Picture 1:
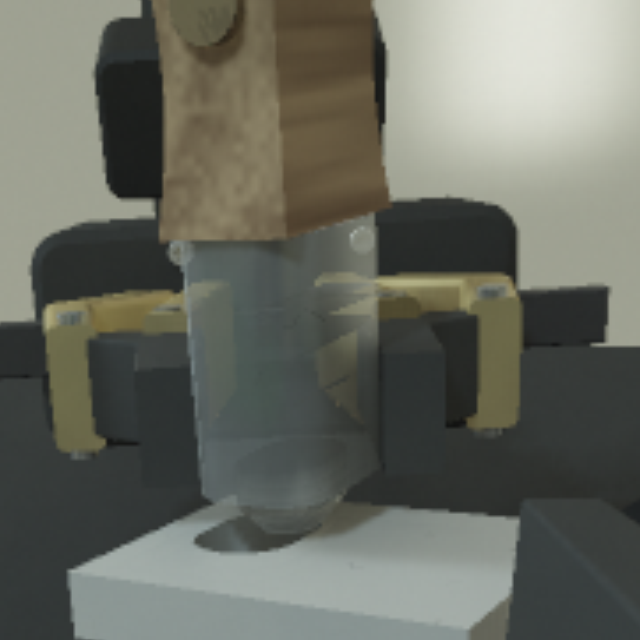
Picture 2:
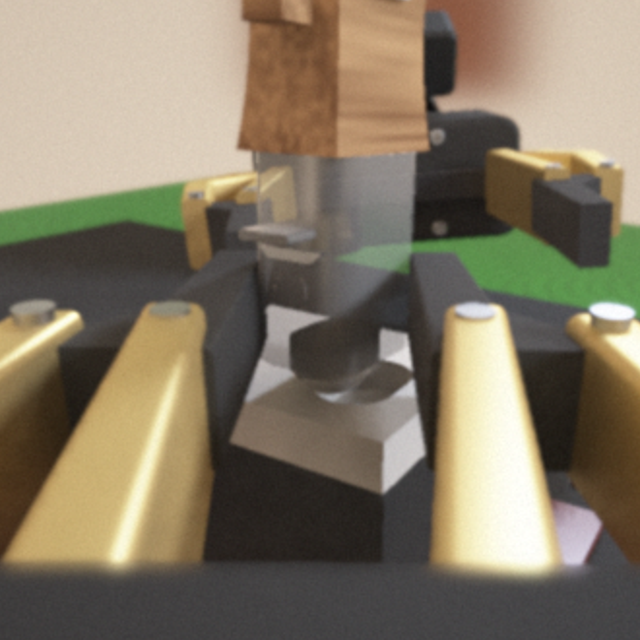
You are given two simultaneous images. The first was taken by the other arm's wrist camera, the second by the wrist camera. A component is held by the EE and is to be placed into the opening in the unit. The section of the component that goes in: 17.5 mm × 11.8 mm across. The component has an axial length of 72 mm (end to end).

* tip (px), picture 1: [295, 521]
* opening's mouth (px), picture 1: [258, 531]
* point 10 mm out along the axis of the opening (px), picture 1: [255, 457]
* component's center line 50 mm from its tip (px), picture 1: [273, 114]
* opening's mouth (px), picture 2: [364, 380]
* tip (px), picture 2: [335, 383]
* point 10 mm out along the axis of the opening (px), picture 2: [365, 325]
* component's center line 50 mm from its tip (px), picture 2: [340, 64]
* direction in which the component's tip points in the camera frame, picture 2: [-0.03, 0.95, 0.32]
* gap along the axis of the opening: 0 mm
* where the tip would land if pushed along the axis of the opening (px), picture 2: [335, 385]
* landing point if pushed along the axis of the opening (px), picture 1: [295, 524]
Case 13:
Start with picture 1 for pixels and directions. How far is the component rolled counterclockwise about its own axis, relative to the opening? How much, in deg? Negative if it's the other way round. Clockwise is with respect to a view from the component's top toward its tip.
0
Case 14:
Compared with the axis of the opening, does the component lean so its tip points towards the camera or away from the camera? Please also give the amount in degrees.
away, 3 deg
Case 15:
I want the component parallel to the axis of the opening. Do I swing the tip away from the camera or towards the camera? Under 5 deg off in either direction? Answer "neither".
neither
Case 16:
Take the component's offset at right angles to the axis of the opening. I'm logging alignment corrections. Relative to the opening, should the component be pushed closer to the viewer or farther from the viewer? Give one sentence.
It should be pushed closer to the viewer.
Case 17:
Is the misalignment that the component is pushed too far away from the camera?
Yes
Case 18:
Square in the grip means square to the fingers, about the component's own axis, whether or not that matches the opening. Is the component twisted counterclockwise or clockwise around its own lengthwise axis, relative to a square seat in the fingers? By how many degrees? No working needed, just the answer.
clockwise, 31 deg
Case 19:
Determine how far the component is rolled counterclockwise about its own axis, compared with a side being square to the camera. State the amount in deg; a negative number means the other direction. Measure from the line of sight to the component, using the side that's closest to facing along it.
-30
